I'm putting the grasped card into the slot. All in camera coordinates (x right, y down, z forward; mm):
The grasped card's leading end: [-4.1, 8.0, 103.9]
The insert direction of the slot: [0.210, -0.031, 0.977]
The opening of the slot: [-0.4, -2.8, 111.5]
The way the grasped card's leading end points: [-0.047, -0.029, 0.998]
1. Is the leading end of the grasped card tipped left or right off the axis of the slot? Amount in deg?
left, 15 deg
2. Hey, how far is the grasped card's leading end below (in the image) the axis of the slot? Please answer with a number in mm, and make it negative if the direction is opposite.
10.6
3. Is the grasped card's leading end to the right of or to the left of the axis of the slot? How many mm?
left, 2.0 mm
